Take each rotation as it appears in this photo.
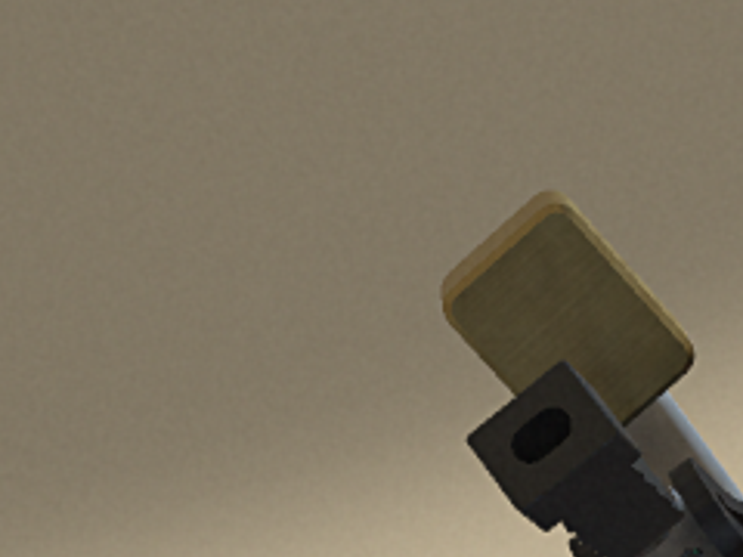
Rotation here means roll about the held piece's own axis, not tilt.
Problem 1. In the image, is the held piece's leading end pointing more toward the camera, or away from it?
toward
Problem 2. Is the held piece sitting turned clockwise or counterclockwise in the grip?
counterclockwise
